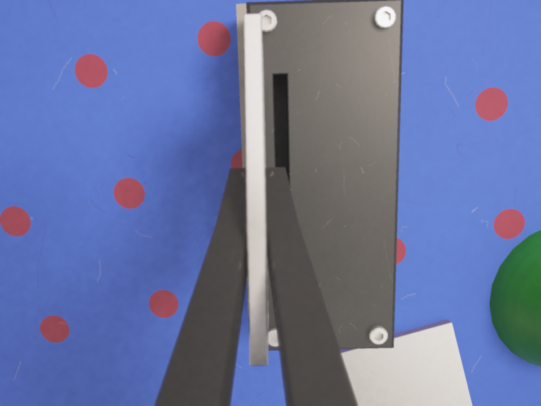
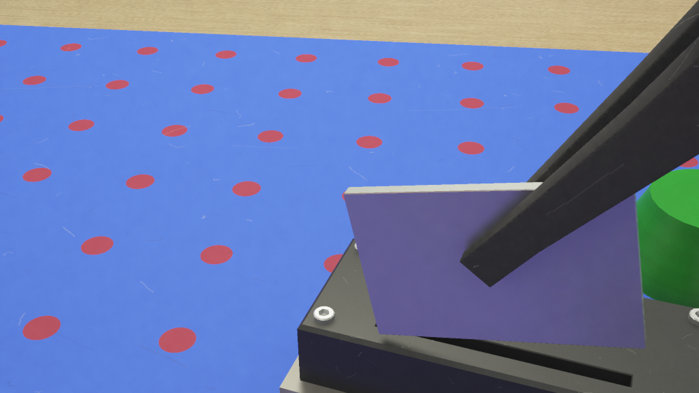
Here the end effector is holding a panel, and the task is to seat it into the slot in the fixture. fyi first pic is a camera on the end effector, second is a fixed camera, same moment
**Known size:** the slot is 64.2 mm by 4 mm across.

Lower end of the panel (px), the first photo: [260, 199]
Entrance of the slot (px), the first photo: [282, 187]
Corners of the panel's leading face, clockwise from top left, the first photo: [252, 84], [264, 84], [268, 316], [256, 316]
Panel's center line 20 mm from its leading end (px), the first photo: [258, 194]
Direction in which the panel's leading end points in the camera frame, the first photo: [-0.01, 0.04, 1.00]
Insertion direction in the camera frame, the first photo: [0.01, -0.19, 0.98]
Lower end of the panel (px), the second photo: [504, 337]
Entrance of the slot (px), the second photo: [498, 349]
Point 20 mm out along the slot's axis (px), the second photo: [506, 287]
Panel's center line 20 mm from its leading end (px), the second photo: [492, 267]
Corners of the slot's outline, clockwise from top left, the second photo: [380, 316], [632, 375], [630, 386], [375, 325]
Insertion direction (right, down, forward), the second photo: [0.01, 0.84, 0.54]
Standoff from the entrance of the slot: 10 mm
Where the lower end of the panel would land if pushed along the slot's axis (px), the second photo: [500, 368]
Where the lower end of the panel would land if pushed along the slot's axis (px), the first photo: [261, 193]
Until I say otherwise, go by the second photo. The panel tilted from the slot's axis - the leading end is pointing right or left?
Right
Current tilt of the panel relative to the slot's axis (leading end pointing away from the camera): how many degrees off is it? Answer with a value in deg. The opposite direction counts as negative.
-3
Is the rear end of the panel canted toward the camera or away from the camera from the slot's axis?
Away
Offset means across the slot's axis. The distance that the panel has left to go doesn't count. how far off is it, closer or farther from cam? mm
closer, 6 mm
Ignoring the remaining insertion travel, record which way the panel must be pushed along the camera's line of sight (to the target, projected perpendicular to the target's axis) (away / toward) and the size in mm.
Away, 6 mm
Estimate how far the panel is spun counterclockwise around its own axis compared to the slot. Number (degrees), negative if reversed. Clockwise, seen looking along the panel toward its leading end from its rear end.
0
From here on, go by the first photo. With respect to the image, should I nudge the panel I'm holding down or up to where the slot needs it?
up
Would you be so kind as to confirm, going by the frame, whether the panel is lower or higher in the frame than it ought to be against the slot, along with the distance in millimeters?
Lower, 2 mm
